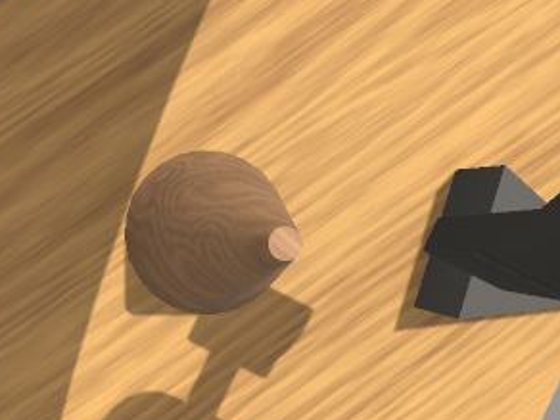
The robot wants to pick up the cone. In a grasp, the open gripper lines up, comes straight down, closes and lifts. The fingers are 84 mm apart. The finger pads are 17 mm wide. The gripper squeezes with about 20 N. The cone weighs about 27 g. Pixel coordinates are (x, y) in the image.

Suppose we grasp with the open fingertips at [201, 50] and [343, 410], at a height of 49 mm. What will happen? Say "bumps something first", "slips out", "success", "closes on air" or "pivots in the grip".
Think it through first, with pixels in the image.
Way in: clear.
The fingers overlap it by 20 mm from their tips.
Width at the pads: 17 mm
Once gripped, the pads press on it about 15° from head-on.
Weight: about 27 g
Center of mass: [223, 234], 2 mm horizontally from the middle of where it's gripped
The pads can hold that.
Answer: success
